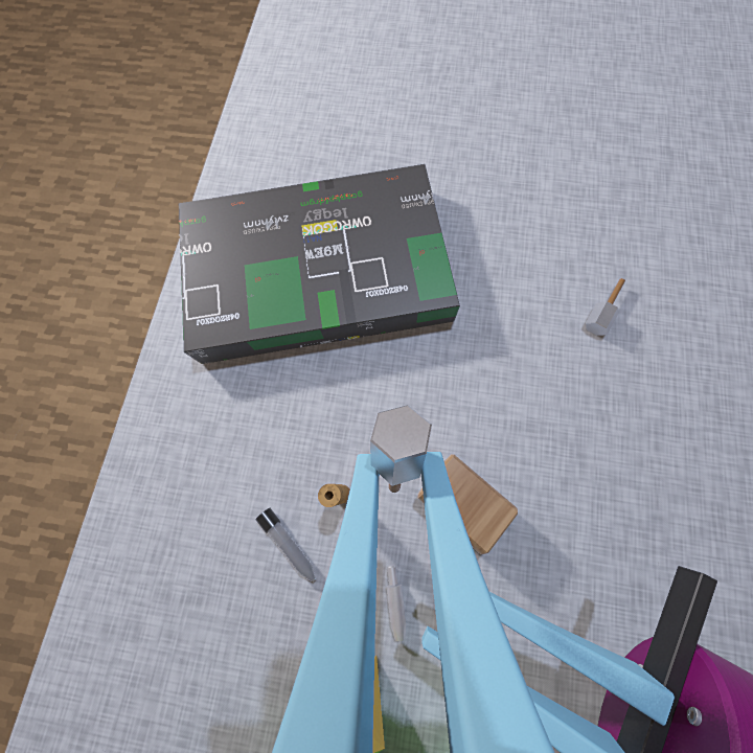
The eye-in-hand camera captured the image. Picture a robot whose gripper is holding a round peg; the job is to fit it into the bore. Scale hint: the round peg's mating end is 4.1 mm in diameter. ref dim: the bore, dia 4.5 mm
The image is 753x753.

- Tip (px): [394, 486]
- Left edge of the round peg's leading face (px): [388, 486]
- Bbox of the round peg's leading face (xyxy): [388, 481, 400, 492]
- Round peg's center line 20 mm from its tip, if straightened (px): [394, 486]
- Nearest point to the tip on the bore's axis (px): [297, 499]
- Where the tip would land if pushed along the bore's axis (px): [393, 487]

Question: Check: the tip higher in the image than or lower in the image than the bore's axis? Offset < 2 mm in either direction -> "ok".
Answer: Higher

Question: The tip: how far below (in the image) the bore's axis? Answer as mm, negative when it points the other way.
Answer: -4.0

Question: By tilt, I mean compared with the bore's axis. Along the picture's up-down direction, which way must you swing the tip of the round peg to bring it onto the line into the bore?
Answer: Upward

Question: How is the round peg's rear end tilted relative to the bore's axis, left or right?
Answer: Right
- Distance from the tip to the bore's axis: 33.2 mm
